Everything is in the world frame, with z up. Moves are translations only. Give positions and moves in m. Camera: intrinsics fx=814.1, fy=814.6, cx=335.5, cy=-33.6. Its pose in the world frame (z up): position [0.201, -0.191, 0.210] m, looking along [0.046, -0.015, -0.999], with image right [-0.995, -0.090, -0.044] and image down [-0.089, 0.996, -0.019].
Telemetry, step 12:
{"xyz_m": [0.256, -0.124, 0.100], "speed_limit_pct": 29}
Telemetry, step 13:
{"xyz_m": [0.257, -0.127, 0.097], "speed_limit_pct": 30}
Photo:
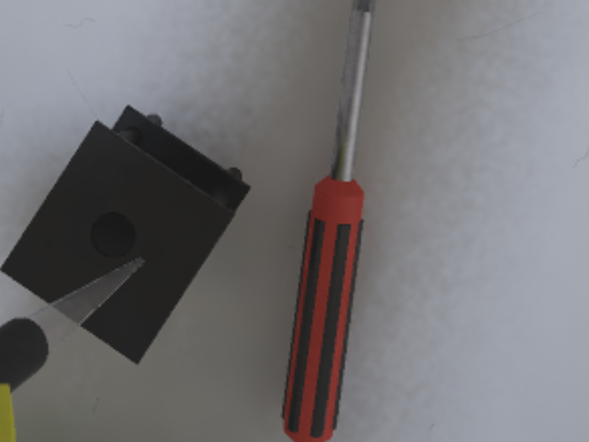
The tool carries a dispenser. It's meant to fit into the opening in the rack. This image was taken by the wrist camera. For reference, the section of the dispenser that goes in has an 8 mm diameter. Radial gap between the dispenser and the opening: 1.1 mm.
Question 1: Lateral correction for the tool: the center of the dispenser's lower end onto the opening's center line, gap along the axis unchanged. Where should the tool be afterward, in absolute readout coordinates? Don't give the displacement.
[0.265, -0.131, 0.097]
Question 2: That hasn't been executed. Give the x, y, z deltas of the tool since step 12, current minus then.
[0.001, -0.003, -0.003]
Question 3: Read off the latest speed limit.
30%
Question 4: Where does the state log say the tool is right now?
[0.257, -0.127, 0.097]
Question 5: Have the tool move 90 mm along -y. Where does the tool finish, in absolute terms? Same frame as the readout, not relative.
[0.257, -0.217, 0.097]
